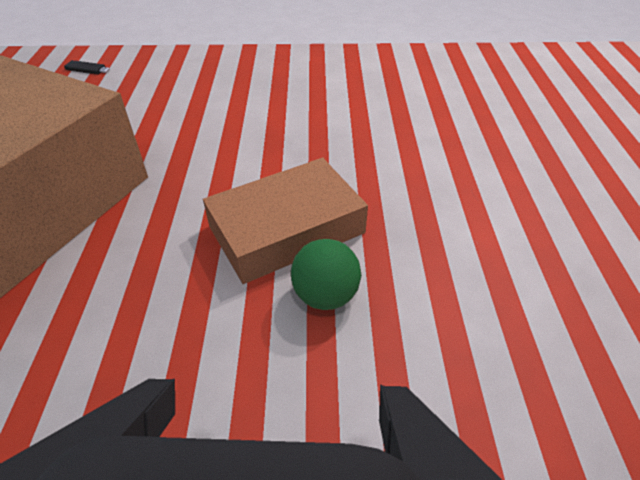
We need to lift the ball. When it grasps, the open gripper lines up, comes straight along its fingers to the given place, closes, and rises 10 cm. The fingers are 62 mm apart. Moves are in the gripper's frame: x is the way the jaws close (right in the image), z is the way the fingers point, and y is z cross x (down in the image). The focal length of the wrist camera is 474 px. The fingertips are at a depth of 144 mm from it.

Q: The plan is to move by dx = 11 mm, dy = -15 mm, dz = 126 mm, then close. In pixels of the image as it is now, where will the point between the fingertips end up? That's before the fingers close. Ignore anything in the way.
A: [322, 274]

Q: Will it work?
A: Yes

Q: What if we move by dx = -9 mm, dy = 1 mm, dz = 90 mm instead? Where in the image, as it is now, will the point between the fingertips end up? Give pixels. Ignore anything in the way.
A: [280, 318]

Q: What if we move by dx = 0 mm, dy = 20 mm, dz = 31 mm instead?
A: [286, 413]
